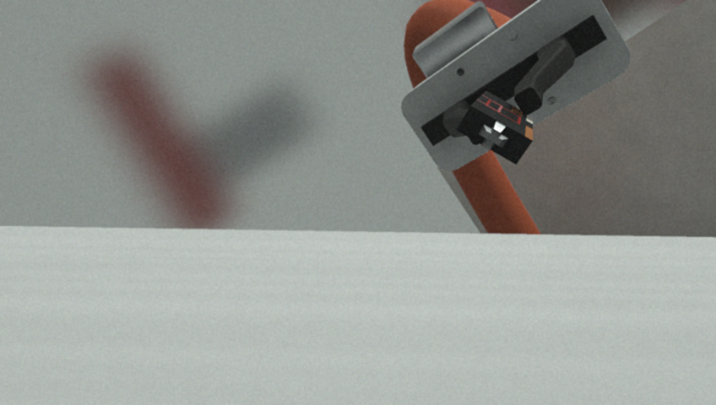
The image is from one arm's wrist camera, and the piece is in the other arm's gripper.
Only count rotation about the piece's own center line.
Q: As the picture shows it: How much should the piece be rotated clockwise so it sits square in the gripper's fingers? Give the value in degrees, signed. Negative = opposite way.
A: +28

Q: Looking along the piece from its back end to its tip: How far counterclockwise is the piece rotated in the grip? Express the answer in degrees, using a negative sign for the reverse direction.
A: -28
